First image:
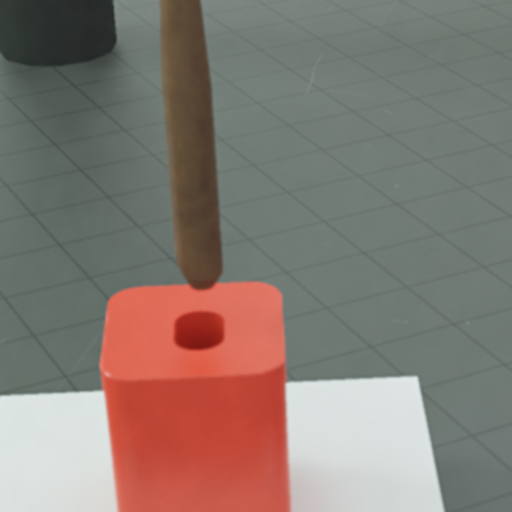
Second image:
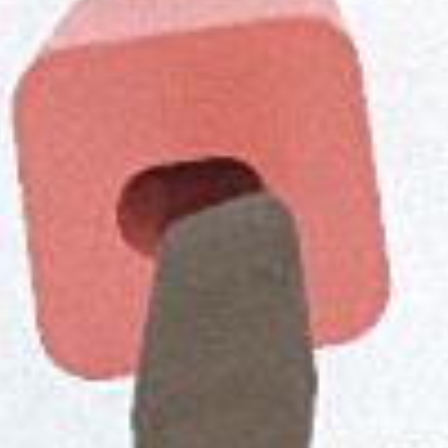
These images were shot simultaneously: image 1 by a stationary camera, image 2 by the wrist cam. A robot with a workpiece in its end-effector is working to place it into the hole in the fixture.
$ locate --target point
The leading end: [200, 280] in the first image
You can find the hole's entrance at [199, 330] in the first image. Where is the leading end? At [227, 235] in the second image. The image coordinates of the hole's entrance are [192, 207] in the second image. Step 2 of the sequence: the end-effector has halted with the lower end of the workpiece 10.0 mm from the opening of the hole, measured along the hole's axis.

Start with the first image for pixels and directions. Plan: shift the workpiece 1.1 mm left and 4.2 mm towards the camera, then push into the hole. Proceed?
No. Roll the workpiece 12° clockwise, as seen from its rear end. Then make that move, and push it straight in.
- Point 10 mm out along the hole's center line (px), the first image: [196, 289]
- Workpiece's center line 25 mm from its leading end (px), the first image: [192, 174]
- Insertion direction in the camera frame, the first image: [0.03, 0.84, 0.54]
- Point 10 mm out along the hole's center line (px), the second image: [190, 232]
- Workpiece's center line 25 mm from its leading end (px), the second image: [226, 312]
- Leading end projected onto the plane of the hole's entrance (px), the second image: [228, 210]
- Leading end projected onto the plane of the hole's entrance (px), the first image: [203, 321]

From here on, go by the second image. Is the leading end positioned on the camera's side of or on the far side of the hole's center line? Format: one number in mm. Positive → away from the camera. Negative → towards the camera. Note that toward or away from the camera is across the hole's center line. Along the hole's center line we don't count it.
0.0
